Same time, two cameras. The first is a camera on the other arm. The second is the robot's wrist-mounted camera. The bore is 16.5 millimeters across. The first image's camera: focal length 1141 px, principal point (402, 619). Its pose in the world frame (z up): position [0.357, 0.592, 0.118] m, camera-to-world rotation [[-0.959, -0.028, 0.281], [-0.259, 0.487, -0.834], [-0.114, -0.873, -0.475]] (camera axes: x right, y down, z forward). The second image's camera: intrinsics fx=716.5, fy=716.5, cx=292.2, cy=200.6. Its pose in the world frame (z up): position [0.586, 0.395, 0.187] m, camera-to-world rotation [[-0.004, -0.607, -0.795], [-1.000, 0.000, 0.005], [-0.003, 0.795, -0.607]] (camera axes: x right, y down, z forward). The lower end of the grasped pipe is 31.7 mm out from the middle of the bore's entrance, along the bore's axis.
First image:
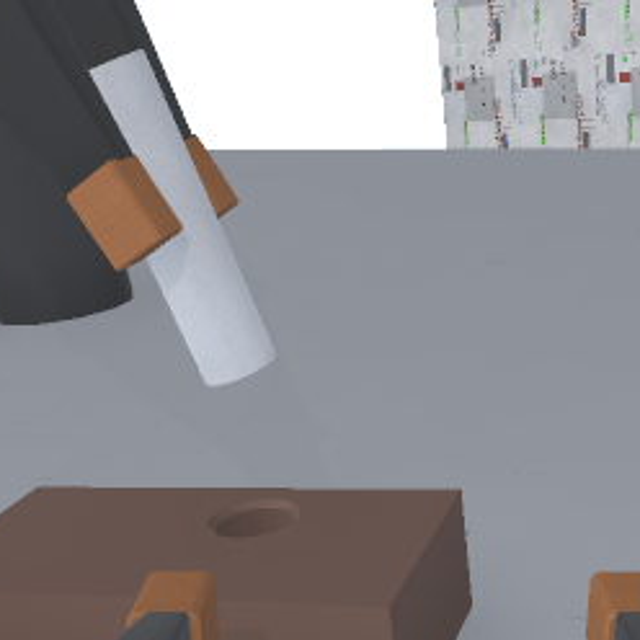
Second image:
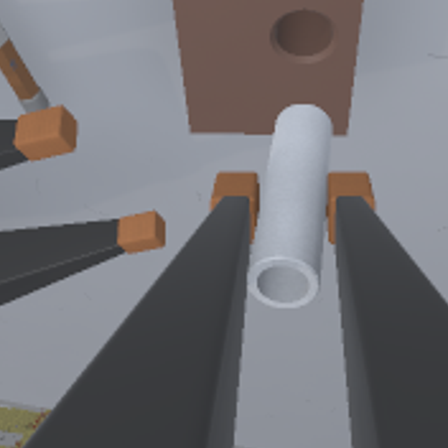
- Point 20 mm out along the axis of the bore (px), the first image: (236, 425)
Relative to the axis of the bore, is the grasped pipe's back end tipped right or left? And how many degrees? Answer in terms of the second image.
Left, 5 deg
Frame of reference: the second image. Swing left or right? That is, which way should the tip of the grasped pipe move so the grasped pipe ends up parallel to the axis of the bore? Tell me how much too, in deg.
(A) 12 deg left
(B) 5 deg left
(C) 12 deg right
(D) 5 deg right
B
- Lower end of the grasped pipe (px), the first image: (241, 368)
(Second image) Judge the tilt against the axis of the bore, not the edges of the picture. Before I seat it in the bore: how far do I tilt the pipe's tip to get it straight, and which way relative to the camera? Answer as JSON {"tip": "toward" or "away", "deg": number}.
{"tip": "toward", "deg": 13}
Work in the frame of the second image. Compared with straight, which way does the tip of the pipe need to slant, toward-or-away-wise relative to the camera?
Toward the camera
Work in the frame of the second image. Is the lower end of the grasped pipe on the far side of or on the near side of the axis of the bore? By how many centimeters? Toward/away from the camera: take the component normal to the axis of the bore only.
Far side, 0.35 cm
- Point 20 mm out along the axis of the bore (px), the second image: (304, 87)
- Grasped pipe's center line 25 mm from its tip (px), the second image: (295, 187)
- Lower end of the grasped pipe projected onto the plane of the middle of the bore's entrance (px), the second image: (303, 47)
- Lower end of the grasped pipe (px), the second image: (303, 128)
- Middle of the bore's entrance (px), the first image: (253, 517)
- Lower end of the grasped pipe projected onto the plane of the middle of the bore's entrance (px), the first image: (268, 518)
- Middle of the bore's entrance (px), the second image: (304, 37)
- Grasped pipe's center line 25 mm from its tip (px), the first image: (184, 243)
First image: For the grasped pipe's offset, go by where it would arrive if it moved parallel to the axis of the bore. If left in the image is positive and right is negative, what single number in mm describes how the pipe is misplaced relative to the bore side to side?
-3.0 mm
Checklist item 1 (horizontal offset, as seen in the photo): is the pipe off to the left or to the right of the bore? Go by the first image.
Right
